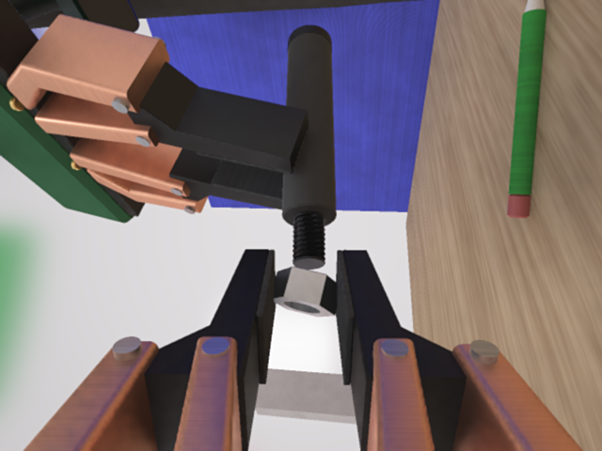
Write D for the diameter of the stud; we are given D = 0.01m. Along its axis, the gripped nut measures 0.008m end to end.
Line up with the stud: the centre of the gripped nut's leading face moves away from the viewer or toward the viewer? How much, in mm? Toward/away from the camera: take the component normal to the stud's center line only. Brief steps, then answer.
Leading end at [309, 278], stud at [309, 264]
Gap along the axis ≈ 5.5 mm
Pushed straight on, it lands at [309, 259]
Its miss has a component of 4.5 px toward the viewer
Scale that way ≈ 1.26 px/mm
Offset = 4.5 / 1.26 = 3.6 mm
Answer: away, 3.6 mm
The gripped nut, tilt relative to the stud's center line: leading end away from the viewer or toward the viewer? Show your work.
Leading end at [309, 278]
10 mm back along its center line: [300, 312]
If it were straight, that would be at [309, 313]
The difference has a component of 0.5 px away from the viewer
At about 0.93 px/mm, that's 0.5 / 0.93 = 0.5 mm
Its tail end leans asin(0.5 / 10) = 3° that way, so its leading end points toward the viewer
Answer: toward
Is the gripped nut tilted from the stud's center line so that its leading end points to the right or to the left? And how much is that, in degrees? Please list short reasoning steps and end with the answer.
Leading end at [309, 278]
10 mm back along its center line: [300, 312]
If it were straight, that would be at [309, 313]
The difference has a component of 8.8 px to the left
At about 3.72 px/mm, that's 8.8 / 3.72 = 2.4 mm
Its tail end leans asin(2.4 / 10) = 14° that way, so its leading end points to the right
Answer: right, 14 deg
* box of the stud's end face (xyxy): [292, 258, 325, 269]
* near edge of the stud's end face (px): [309, 258]
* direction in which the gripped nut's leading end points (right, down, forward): [0.24, -0.89, 0.37]
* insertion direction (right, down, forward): [0.01, -0.90, 0.44]
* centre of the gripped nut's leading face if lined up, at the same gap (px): [308, 282]
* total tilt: 14 deg
